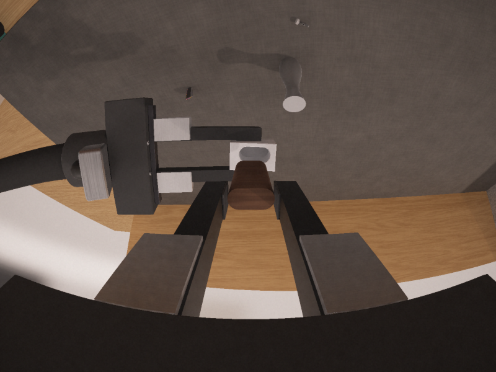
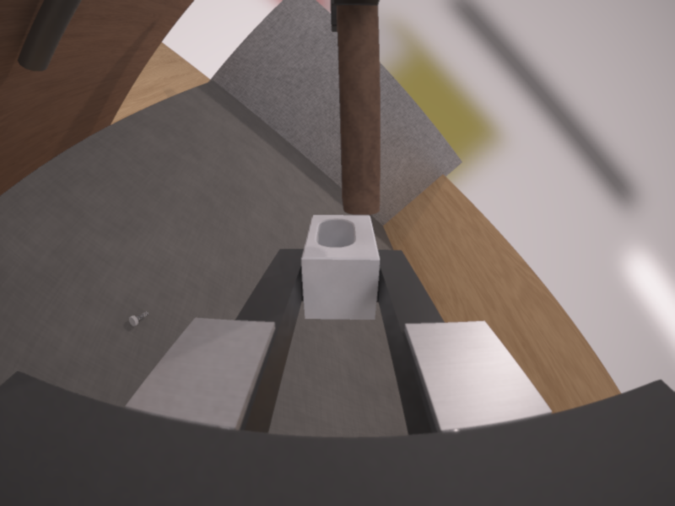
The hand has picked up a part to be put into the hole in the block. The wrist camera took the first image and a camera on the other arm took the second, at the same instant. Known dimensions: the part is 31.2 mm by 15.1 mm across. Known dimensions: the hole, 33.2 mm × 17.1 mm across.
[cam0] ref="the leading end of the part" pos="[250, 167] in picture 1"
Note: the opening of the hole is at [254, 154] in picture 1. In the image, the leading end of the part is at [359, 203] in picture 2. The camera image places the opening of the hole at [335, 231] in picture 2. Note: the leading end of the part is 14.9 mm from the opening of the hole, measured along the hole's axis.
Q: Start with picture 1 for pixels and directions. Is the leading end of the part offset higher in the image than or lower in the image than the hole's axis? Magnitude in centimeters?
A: 1.04 cm lower
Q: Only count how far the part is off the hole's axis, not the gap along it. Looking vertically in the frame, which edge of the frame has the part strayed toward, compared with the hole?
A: The bottom edge
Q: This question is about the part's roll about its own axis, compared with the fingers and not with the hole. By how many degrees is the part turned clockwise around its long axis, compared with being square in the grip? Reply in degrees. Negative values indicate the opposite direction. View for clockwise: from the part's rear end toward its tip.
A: 0
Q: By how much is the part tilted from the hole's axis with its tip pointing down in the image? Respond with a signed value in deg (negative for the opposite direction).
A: 2
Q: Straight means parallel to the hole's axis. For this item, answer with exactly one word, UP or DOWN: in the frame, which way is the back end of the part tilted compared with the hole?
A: UP
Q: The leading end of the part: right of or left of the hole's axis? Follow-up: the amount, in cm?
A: 0.37 cm left
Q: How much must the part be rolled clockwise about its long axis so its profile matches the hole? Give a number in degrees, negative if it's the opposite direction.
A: 2
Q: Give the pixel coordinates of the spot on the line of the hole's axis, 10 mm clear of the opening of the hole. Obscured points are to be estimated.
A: [254, 156]
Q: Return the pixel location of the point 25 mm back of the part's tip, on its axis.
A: [250, 174]
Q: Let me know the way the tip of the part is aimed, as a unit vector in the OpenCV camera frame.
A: [0.01, -0.30, 0.95]
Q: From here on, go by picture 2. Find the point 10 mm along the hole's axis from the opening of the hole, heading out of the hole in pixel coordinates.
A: [335, 211]
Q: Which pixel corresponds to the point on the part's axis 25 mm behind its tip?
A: [359, 146]
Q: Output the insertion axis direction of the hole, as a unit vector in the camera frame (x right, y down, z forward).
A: [-0.01, 0.89, 0.45]
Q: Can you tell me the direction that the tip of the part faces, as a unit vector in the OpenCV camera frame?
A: [0.03, 0.89, 0.45]
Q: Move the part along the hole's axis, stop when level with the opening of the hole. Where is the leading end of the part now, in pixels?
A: [358, 234]
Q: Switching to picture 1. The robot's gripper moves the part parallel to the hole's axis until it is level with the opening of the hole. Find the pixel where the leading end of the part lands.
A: [250, 164]
